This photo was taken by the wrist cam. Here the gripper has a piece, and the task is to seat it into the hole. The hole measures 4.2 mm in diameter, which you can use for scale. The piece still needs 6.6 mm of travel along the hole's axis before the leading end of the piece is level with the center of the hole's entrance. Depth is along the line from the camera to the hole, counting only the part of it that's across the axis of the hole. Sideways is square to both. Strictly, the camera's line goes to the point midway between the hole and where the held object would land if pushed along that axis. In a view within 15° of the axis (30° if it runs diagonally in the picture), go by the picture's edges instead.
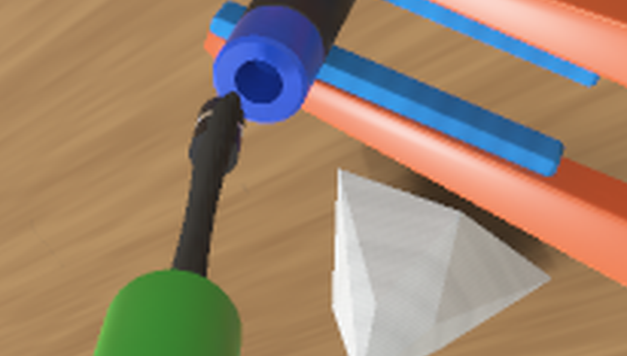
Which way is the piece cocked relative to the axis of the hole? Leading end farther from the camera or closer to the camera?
Farther
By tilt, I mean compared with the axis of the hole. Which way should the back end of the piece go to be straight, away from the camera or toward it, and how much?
Away from the camera, 14 degrees.
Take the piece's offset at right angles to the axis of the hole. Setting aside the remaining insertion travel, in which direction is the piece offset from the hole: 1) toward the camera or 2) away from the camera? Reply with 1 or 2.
2
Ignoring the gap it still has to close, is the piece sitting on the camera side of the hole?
No
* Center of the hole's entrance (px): (258, 82)
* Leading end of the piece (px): (221, 118)
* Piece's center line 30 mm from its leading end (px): (187, 270)
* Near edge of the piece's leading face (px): (232, 98)
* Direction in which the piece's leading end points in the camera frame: [0.01, -0.32, 0.95]
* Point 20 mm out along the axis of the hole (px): (189, 204)
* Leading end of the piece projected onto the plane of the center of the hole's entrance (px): (243, 80)
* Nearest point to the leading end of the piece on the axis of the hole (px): (237, 119)
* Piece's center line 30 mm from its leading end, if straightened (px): (96, 332)
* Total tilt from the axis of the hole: 15°
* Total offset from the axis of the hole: 1.3 mm
